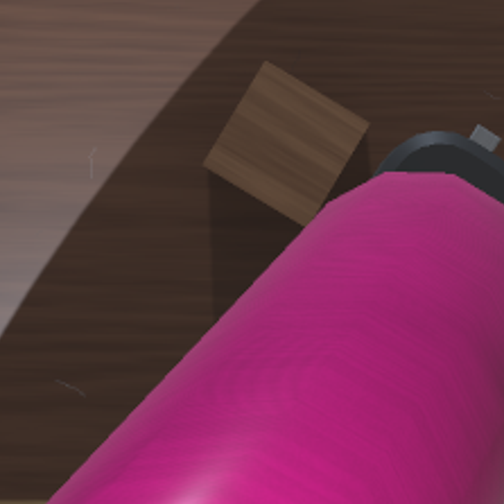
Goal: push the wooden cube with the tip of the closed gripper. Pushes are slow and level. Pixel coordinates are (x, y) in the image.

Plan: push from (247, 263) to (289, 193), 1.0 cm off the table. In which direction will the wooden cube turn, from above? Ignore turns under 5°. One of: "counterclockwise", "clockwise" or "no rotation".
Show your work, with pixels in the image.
In the image, it goes mostly up.
The center of mass is at (286, 146).
The push's line passes right of the center of mass.
Pushing up, right of the center of mass, turns it counterclockwise.
Answer: counterclockwise
